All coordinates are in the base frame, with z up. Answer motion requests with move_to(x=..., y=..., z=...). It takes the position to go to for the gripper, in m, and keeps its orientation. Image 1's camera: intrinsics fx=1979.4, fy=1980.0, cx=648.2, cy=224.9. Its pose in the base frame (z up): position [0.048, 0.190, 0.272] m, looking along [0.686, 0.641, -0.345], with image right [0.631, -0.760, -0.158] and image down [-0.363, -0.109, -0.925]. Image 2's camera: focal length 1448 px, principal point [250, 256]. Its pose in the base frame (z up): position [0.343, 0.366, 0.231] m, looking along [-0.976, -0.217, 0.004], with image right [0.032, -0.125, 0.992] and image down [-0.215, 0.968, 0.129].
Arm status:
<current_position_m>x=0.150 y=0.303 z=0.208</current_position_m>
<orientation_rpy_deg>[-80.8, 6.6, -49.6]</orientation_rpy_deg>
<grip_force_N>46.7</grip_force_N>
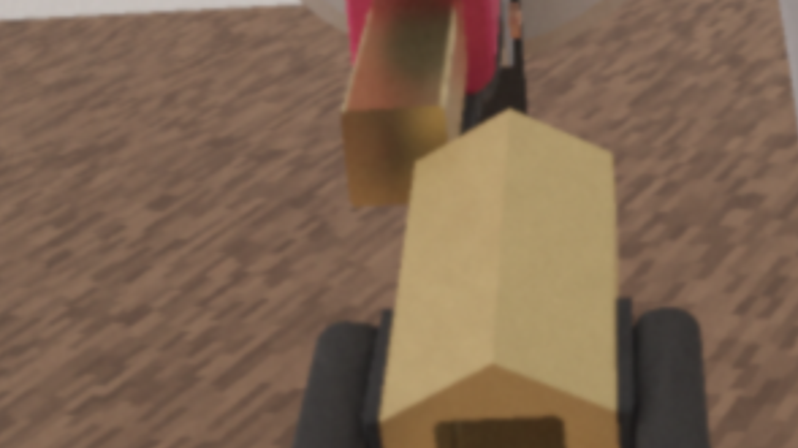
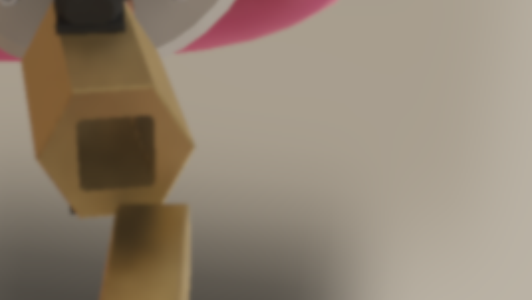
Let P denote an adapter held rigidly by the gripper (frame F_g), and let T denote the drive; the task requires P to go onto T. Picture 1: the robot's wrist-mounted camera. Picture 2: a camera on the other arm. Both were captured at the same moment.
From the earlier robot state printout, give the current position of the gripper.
x=0.150 y=0.303 z=0.208
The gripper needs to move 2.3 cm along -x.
move_to(x=0.127, y=0.303, z=0.208)
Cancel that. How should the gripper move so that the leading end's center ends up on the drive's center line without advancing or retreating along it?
move_to(x=0.143, y=0.310, z=0.214)
